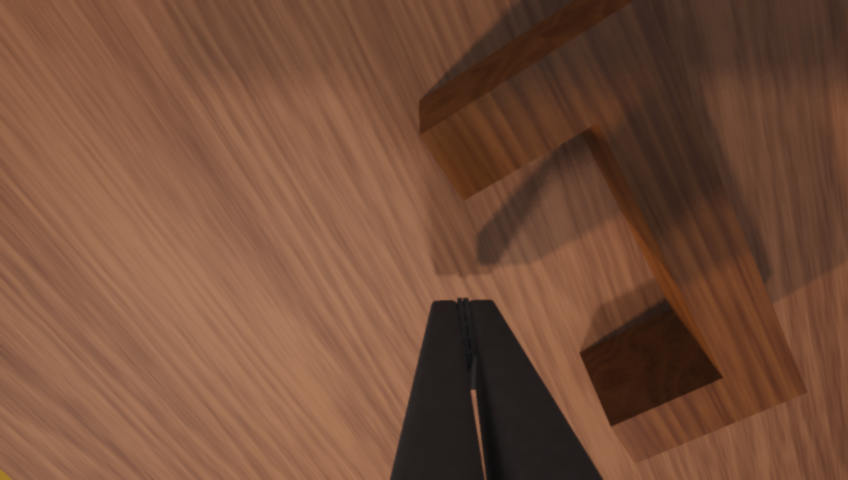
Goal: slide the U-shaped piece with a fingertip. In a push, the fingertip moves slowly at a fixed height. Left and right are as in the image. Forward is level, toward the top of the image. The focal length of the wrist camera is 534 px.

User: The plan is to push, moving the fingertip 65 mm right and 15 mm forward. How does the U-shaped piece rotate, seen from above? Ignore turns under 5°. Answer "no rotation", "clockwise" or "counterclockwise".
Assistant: counterclockwise
